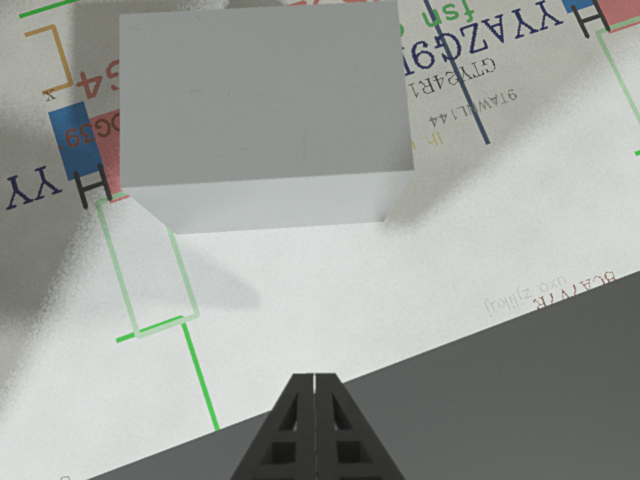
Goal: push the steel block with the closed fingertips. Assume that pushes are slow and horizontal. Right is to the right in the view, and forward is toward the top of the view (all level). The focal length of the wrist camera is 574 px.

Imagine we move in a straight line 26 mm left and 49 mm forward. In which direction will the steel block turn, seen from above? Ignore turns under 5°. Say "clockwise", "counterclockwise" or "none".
clockwise

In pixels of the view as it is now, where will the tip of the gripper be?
[205, 172]

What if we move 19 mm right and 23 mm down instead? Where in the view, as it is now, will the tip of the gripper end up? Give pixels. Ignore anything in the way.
[384, 376]

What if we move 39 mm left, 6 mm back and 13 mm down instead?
[152, 405]

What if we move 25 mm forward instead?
[314, 271]
